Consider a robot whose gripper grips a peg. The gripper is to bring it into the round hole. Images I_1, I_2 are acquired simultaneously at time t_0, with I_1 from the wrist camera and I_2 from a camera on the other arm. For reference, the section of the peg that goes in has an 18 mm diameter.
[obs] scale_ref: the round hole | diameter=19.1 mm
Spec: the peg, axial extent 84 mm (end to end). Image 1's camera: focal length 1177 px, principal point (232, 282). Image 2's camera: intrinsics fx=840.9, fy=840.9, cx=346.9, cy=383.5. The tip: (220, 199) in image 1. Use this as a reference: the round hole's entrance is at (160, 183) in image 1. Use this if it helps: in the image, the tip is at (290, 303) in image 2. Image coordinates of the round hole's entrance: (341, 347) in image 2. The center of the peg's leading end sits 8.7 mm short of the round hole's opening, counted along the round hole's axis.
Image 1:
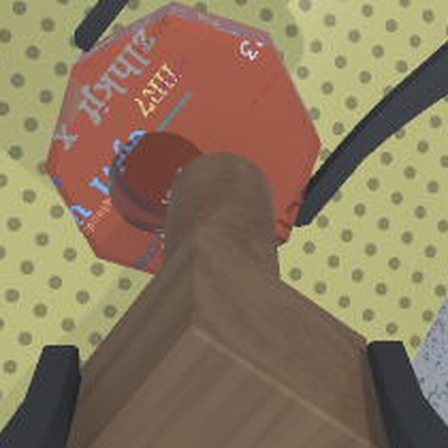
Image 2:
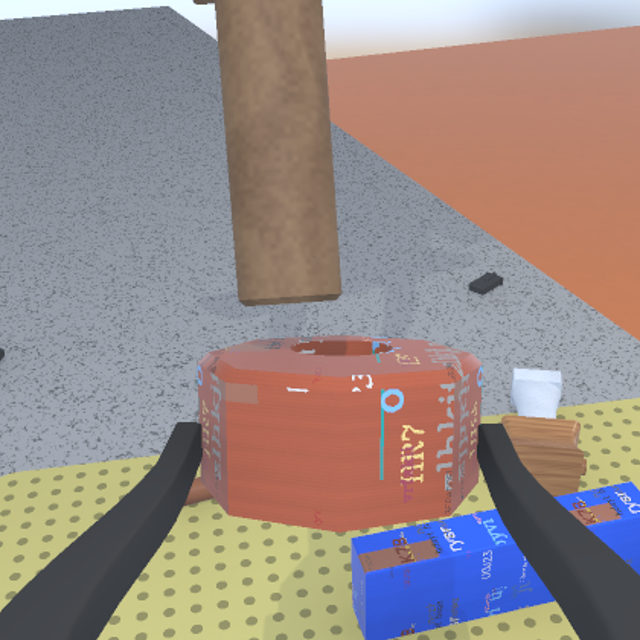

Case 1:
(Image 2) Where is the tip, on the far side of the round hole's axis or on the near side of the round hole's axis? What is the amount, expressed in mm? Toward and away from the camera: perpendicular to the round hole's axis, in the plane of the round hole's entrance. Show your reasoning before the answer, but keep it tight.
Image 2: tip at (290, 303), round hole at (341, 347)
Image 1: tip at (220, 199), round hole at (160, 183)
Let g be the gap along the axis, d the offset away from image 2's camera, and s the offset to the right in image 2
s ≈ -9.0 mm
In image 2 it looks 7.6 mm out along the axis: 0.99 g + 0.15 d = 7.6
In image 1 it looks 0.7 mm out along the axis: 0.25 g + 0.86 d - 0.44 s = 0.7
Solving: g = 8.6 mm, d = -6.3 mm
So: 6.3 mm to the near side

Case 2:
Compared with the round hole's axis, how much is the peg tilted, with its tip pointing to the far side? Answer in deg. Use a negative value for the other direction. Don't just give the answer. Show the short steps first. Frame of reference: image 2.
If it were straight, the peg would be seen about 84° from end-on
It's seen about 90° from end-on
Its rear end leans 90 - 84 = 6° to the far side, so its tip points to the near side
So: -6

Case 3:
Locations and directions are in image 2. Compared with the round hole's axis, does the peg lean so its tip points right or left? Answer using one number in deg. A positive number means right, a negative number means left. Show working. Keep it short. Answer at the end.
Tip at (290, 303)
30 mm back along its center line: (277, 126)
If it were straight, that would be at (289, 123)
The difference has a component of 12.2 px left
At about 5.94 px/mm, that's 12.2 / 5.94 = 2.1 mm
Its rear end leans asin(2.1 / 30) = 4° that way, so its tip points right
So: 4

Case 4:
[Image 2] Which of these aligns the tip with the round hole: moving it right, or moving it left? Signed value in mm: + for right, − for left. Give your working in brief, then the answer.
Tip at (290, 303), round hole at (341, 347)
Gap along the axis ≈ 8.7 mm
Pushed straight in, it lands at (291, 353)
Its miss has a component of 49.9 px left
Scale that way ≈ 5.57 px/mm
Offset = 49.9 / 5.57 = 9.0 mm
So: 9.0
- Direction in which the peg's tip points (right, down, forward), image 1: [-0.01, -0.43, 0.90]
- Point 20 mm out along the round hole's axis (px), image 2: (341, 237)
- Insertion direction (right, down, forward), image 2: [-0.01, 0.98, 0.19]
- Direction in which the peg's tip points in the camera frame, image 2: [0.07, 0.99, 0.10]
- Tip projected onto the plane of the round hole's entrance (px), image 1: (220, 186)

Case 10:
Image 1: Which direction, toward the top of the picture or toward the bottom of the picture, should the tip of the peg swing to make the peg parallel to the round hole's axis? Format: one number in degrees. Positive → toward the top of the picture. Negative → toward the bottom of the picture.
-7

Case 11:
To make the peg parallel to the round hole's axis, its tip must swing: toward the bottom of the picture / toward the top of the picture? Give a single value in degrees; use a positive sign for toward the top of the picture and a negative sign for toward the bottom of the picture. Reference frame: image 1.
-7

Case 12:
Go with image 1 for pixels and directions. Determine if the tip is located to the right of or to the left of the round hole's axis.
Right

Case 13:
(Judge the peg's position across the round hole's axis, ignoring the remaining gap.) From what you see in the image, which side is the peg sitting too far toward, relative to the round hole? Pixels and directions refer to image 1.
The right
